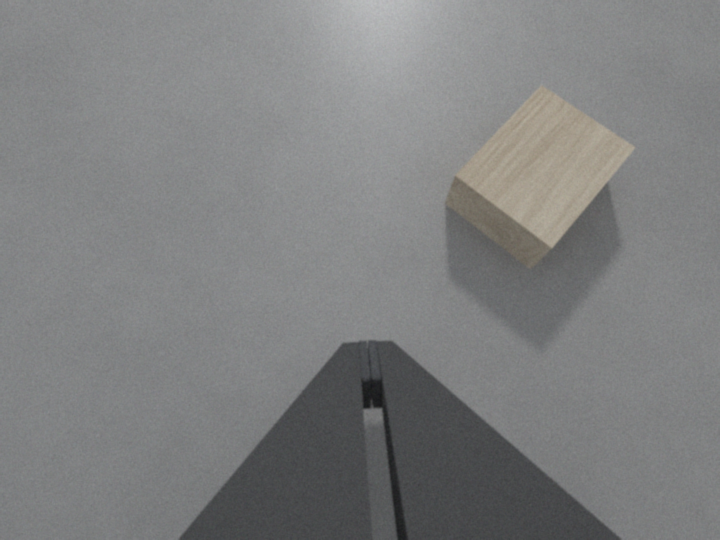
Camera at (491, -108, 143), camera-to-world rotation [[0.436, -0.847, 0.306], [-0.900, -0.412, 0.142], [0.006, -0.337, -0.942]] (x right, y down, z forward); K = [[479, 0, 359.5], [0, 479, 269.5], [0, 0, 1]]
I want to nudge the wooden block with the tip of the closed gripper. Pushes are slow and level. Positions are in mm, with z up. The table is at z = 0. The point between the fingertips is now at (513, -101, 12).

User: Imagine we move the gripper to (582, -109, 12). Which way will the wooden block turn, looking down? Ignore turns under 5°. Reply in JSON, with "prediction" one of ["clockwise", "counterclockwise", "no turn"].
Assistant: {"prediction": "clockwise"}

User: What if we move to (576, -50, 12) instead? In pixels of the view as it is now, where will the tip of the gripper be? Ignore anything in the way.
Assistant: (312, 112)

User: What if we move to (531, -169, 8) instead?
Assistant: (621, 405)

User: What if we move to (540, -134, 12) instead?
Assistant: (516, 317)
